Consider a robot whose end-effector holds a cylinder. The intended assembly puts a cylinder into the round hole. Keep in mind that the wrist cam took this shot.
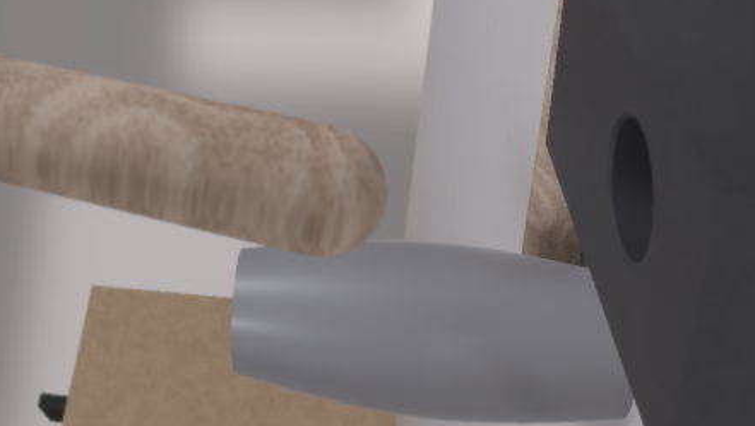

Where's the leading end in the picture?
x=384, y=204

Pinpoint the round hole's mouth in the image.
x=628, y=188

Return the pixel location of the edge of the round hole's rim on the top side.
x=625, y=117

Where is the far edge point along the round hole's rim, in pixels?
x=608, y=188

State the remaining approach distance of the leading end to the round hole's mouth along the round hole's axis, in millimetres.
33 mm

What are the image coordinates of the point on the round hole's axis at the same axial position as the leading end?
x=382, y=174

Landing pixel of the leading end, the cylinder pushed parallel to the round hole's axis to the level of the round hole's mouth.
x=655, y=221

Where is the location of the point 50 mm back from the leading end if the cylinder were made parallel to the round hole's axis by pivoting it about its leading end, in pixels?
x=28, y=181

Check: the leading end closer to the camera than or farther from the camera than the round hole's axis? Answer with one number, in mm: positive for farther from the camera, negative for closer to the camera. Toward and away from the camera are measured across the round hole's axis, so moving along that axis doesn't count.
-11

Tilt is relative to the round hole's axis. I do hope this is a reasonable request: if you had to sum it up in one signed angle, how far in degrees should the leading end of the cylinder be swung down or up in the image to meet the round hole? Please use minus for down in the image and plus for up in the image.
+9°

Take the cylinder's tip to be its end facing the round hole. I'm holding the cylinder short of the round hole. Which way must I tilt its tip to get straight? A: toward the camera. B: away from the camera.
A

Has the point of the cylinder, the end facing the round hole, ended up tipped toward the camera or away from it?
Away from it
